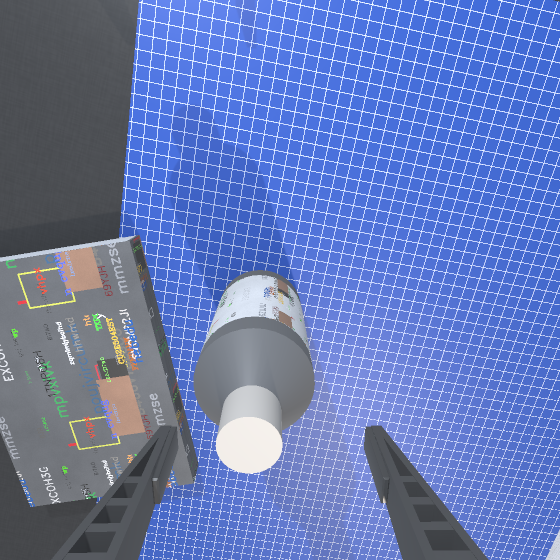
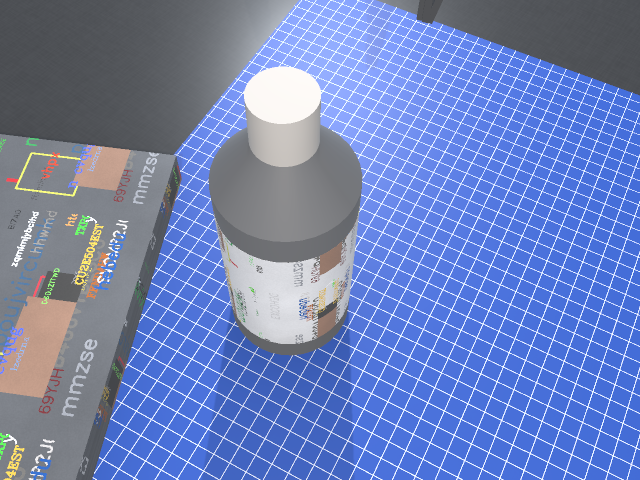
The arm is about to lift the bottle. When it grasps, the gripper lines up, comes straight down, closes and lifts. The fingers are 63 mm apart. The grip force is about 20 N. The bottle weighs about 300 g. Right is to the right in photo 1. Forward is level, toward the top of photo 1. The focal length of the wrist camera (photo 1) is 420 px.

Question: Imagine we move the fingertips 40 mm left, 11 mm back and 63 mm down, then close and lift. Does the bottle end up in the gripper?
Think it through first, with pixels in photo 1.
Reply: Open fingertips: (125, 374) and (254, 374)
Their height above the table: 130 mm
Way in: a finger hits the bottle at (252, 425).
Answer: No.
